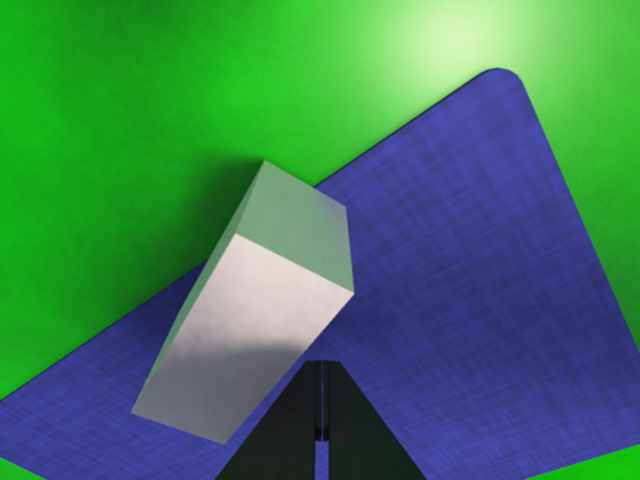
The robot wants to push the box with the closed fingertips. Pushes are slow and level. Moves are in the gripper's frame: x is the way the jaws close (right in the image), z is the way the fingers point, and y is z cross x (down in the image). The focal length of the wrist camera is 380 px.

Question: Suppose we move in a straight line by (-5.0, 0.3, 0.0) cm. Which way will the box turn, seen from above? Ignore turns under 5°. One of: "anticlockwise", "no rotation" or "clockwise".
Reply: clockwise
